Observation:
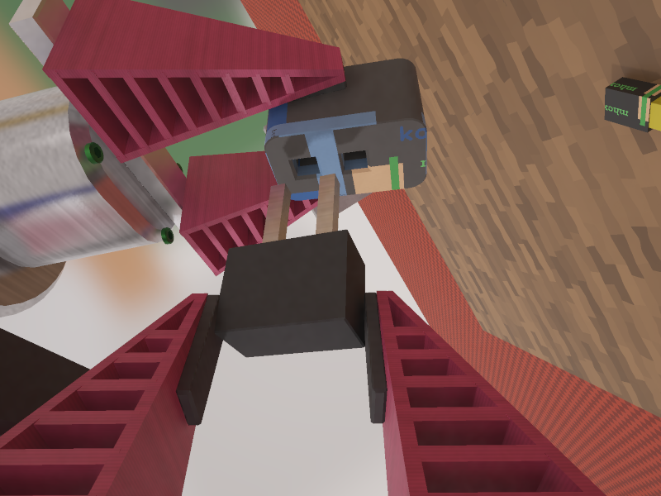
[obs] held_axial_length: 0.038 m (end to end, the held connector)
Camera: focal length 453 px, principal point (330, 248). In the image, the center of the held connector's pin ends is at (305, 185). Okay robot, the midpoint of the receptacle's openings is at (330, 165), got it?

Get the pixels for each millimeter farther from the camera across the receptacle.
2.9
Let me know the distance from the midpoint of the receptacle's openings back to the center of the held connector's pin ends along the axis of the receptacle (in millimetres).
8 mm
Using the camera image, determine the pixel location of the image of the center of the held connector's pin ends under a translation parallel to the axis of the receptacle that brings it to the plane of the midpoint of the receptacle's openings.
(306, 158)
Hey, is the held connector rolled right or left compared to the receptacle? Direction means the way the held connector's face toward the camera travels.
left
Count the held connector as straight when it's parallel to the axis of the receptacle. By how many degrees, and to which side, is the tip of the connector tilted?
3° to the right
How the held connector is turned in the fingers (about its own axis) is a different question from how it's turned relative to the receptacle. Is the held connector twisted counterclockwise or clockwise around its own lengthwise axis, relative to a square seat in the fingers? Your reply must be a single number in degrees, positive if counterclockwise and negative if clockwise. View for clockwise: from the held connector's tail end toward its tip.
+17
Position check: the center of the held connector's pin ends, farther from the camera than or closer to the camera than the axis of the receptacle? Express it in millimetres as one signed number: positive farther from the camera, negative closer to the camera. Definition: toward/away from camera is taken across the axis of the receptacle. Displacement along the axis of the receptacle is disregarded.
-2
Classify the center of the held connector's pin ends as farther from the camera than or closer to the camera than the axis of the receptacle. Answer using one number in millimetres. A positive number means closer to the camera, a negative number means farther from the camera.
+2
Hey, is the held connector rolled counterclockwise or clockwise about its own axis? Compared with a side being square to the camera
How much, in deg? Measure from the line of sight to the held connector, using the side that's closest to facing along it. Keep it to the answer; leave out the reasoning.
counterclockwise, 25°
